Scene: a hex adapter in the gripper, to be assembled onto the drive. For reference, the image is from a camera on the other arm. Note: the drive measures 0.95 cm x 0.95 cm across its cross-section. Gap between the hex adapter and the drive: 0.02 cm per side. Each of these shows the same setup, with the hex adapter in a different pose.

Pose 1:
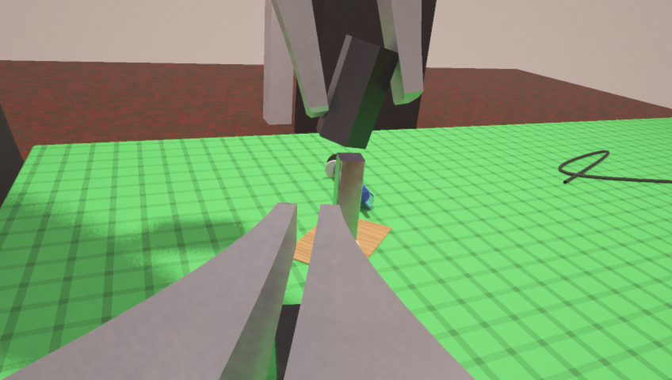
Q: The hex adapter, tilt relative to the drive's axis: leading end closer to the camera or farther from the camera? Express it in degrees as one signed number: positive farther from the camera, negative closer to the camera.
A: -5
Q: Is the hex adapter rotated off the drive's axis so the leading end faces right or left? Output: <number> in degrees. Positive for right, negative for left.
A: -14
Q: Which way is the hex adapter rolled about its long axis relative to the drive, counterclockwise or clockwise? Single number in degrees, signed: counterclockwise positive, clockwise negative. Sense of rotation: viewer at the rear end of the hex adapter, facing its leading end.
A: 0
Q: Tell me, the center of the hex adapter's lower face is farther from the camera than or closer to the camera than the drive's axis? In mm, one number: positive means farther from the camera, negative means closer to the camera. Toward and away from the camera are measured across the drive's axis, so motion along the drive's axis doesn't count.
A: -1.6
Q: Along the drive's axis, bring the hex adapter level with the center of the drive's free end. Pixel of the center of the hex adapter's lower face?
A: [338, 157]

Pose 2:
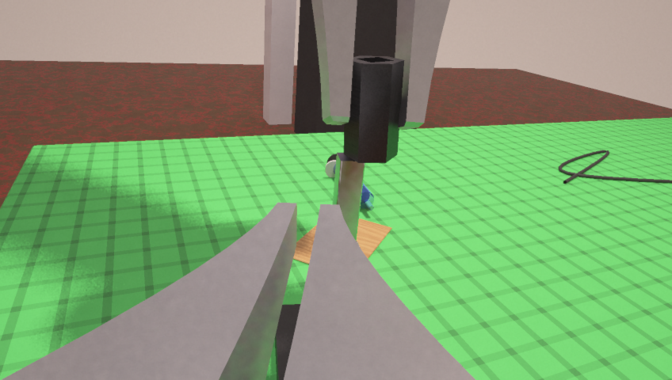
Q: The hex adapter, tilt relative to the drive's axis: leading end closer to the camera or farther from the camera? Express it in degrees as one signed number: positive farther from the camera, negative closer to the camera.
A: 1
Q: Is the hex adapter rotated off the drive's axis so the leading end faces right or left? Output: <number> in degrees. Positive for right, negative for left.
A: 4
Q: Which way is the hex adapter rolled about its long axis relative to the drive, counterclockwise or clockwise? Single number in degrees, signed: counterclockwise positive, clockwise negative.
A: 21
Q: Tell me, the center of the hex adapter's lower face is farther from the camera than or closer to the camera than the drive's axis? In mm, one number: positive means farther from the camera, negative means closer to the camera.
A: 2.0
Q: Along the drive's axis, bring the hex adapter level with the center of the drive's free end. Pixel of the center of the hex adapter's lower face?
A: [370, 157]

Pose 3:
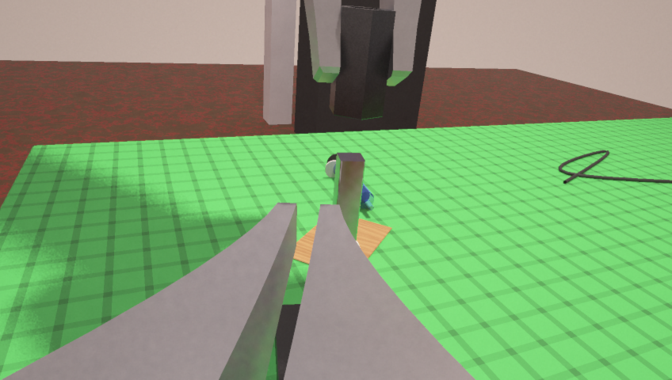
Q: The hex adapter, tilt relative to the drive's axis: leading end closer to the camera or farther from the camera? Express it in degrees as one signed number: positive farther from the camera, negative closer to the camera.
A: 0
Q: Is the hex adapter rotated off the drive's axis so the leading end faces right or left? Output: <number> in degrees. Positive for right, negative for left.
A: 0
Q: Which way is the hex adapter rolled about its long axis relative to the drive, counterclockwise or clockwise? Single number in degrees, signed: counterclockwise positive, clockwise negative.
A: 0
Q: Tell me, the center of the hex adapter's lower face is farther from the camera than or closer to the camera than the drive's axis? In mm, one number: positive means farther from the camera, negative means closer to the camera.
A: 0.0
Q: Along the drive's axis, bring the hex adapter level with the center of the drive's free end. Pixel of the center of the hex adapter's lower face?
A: [350, 156]

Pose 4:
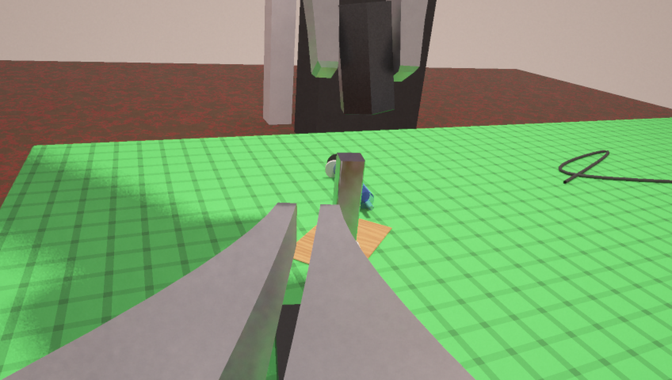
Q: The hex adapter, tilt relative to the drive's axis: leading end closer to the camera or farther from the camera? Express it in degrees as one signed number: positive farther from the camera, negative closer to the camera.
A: -2
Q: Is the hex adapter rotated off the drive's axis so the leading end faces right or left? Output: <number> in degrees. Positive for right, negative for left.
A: 9
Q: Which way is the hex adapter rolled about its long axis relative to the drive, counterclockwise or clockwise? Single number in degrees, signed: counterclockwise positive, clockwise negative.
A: -4
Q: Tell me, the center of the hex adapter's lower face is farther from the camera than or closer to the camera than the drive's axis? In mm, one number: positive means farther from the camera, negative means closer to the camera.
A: -1.1
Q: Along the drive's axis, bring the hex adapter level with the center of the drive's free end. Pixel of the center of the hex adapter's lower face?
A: [361, 158]

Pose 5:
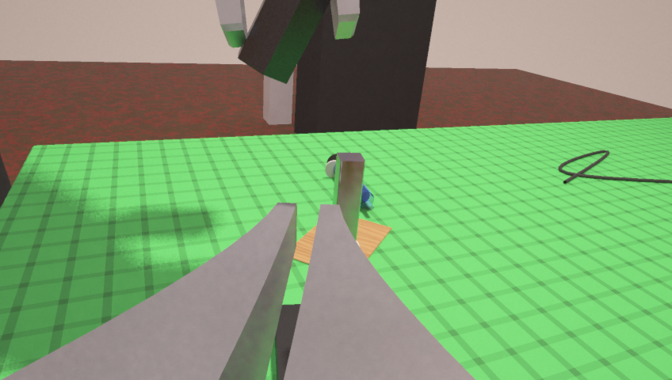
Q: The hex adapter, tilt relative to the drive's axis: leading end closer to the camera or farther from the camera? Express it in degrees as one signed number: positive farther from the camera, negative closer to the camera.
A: -2
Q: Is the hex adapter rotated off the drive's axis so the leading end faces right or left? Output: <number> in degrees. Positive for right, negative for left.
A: -25
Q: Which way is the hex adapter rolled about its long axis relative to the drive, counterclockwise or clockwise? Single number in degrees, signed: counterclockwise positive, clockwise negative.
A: 1
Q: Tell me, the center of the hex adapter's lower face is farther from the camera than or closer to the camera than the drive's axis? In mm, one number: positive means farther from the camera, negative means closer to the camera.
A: -3.3
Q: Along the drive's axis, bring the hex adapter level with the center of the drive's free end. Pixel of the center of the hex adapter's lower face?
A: [260, 154]
